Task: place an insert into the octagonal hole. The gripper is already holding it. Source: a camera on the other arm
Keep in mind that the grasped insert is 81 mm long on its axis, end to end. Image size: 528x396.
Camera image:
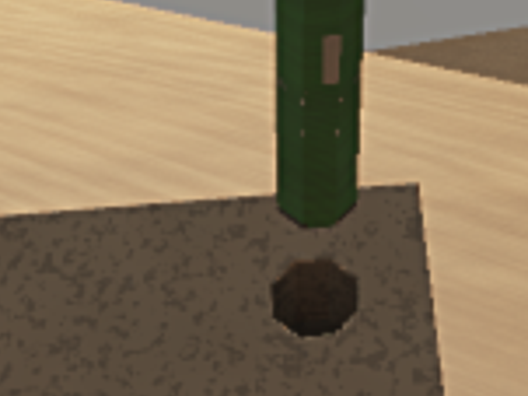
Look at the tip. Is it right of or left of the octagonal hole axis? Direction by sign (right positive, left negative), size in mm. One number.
0
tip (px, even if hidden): x=316, y=197
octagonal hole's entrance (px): x=314, y=297
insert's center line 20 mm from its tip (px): x=317, y=113
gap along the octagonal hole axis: 27 mm
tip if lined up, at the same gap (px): x=316, y=197
